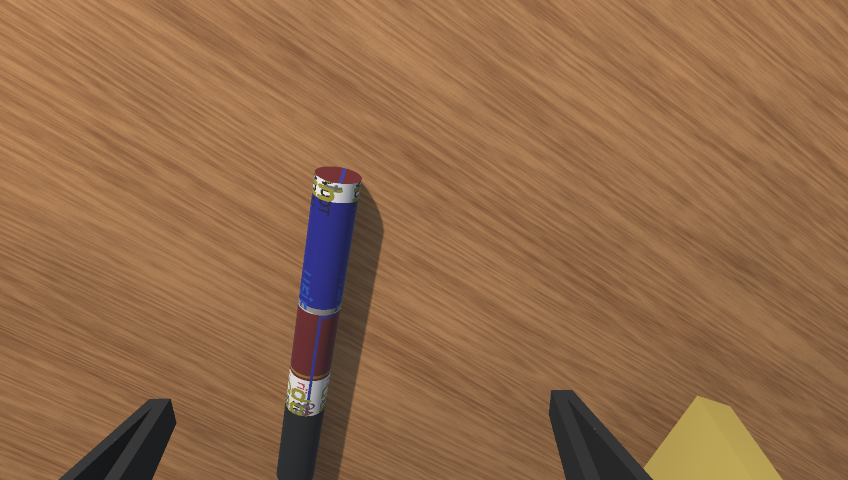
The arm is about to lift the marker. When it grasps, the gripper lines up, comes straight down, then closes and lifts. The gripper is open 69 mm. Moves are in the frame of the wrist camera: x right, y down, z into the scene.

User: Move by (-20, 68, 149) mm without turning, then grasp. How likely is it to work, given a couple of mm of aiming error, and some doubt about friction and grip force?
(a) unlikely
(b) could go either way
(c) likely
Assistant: b

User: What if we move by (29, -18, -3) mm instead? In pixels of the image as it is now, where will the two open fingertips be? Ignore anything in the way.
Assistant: (327, 314) and (713, 306)

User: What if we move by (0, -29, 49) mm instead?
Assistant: (251, 248) and (511, 243)

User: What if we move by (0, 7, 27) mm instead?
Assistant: (223, 405) and (525, 398)
